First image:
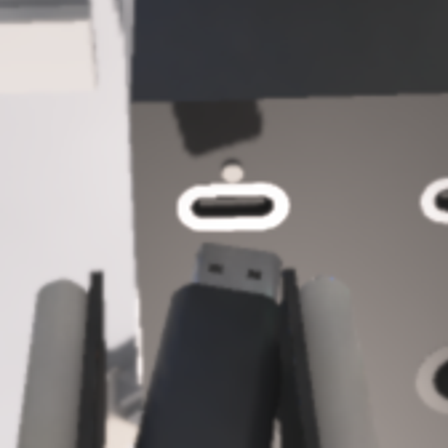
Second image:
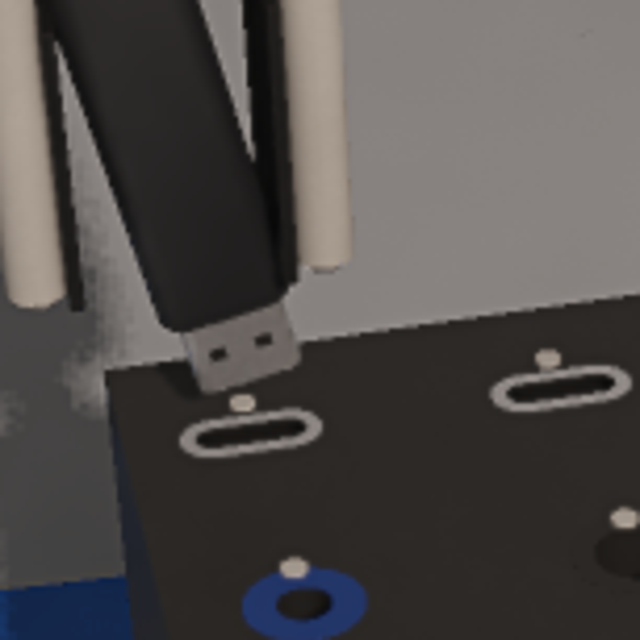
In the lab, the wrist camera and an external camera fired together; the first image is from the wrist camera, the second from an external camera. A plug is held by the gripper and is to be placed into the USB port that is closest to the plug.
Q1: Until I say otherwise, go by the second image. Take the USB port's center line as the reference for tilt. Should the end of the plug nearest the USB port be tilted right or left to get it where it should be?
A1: left
